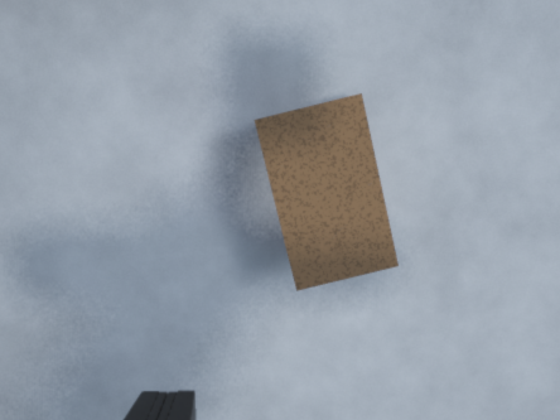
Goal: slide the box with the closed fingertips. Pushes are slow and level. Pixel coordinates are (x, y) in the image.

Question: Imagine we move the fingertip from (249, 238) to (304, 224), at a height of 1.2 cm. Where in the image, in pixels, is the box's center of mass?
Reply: (320, 188)

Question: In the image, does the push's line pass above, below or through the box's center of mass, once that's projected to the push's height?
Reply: Below it

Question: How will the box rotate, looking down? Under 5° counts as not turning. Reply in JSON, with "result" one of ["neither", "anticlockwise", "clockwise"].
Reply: {"result": "anticlockwise"}
